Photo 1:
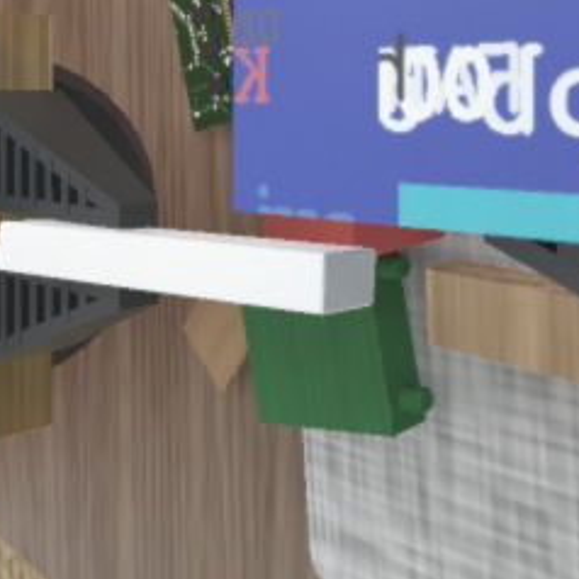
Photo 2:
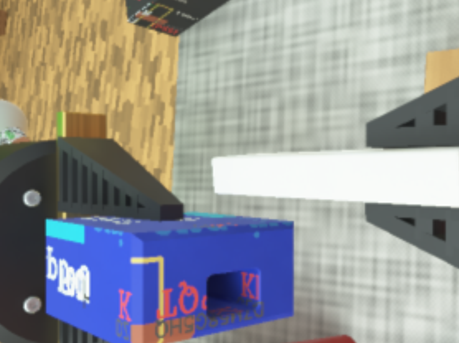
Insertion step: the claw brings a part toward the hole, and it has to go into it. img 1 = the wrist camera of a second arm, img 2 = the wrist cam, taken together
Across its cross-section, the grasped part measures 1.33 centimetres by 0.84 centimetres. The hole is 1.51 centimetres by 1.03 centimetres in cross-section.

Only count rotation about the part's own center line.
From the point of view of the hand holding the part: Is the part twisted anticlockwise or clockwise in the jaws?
anticlockwise
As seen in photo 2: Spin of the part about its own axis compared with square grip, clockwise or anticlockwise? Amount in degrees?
anticlockwise, 5°
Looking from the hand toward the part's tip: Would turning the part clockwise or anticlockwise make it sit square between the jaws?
clockwise
